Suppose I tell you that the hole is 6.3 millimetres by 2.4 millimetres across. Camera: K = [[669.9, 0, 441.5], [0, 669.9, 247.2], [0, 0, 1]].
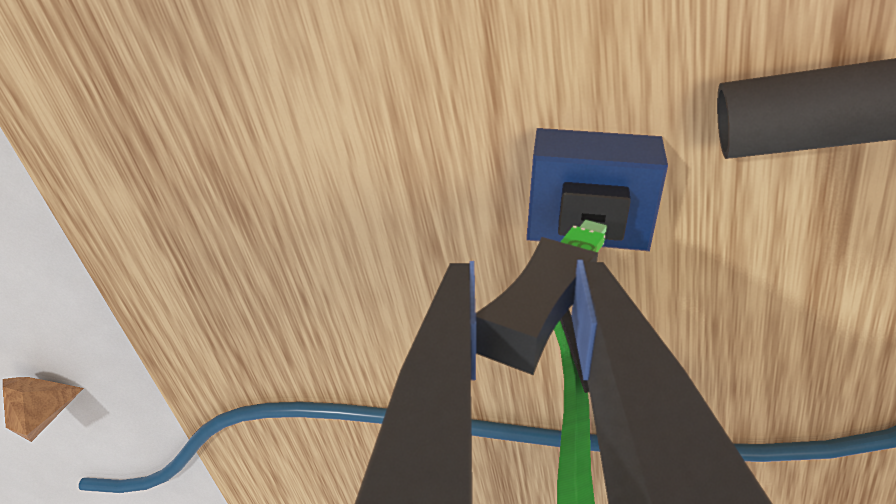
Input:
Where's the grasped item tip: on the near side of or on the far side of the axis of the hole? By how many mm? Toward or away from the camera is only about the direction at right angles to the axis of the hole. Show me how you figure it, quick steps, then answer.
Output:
Tip at (595, 225), hole at (593, 217)
Gap along the axis ≈ 10.0 mm
Pushed straight in, it lands at (595, 204)
Its miss has a component of 13.4 px to the near side
Scale that way ≈ 3.22 px/mm
Offset = 13.4 / 3.22 = 4.2 mm
=> near side, 4.2 mm
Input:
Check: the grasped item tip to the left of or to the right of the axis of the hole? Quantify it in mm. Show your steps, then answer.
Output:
Tip at (595, 225), hole at (593, 217)
Gap along the axis ≈ 10.0 mm
Pushed straight in, it lands at (595, 204)
Its miss has a component of 2.2 px right
Scale that way ≈ 3.9 px/mm
Offset = 2.2 / 3.9 = 0.6 mm
=> right, 0.6 mm
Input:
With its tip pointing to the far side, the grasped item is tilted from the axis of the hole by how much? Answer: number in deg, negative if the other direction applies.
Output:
6
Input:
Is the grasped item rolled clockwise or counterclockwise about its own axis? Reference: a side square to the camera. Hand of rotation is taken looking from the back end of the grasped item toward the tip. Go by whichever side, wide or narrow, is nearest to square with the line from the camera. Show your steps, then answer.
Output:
Across its tip, its midline runs from (585, 222) to (606, 228)
Square to the camera, that would run from (586, 218) to (604, 232)
So it's rolled about 26° counterclockwise
=> counterclockwise
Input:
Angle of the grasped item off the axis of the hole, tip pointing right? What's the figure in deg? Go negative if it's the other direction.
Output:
20
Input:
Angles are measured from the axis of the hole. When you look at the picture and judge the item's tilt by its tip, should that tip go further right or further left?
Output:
The tip should go further left.
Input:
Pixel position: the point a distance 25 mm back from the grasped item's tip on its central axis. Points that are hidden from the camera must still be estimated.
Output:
(557, 274)
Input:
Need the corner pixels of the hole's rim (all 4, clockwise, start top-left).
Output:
(581, 213), (606, 215), (604, 222), (580, 220)
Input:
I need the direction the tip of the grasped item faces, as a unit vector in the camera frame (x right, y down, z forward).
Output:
[0.51, -0.46, 0.73]
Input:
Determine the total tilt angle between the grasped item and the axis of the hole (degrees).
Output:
21°
